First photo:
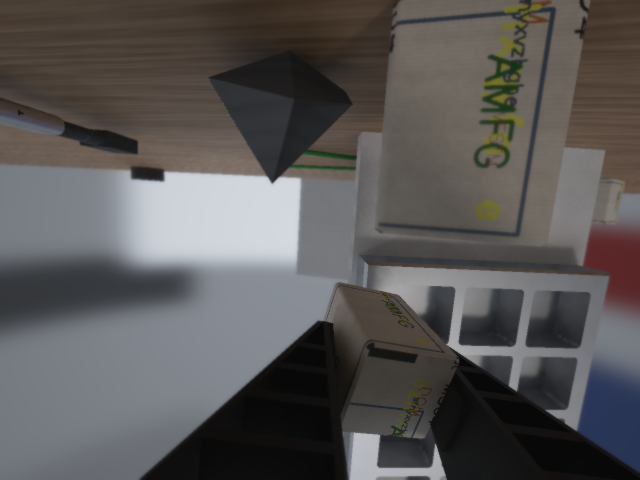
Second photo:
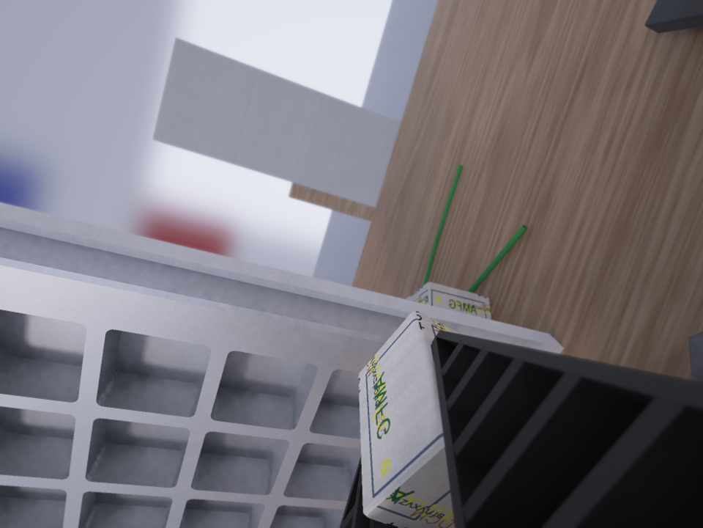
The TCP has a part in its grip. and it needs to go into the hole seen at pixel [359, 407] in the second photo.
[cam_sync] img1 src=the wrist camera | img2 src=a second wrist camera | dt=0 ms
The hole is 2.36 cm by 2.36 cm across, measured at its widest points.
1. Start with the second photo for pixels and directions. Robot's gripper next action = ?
Swing the part's tail end 9 degrees right, pivoting on its leading end. Roll it 12 degrees counterclockwise, as seen from its tail end. Move the part 19.2 mm left and 20.3 mm to the far side. Then push it straight in.
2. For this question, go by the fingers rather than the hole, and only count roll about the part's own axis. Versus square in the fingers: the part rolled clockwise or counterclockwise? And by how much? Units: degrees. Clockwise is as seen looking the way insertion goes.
Clockwise, 6 degrees
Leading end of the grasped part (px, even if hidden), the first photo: (357, 319)
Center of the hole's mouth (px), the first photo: (422, 315)
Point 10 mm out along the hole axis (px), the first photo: (434, 327)
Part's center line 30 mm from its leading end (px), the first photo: (396, 390)
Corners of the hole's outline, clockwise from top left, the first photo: (395, 284), (456, 286), (448, 345), (389, 343)
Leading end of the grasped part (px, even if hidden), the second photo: (424, 363)
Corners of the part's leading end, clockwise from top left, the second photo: (414, 310), (490, 351), (432, 407), (359, 374)
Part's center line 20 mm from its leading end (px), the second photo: (442, 439)
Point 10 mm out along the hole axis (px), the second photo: (366, 436)
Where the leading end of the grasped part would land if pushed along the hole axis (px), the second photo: (407, 330)
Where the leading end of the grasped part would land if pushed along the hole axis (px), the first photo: (351, 304)
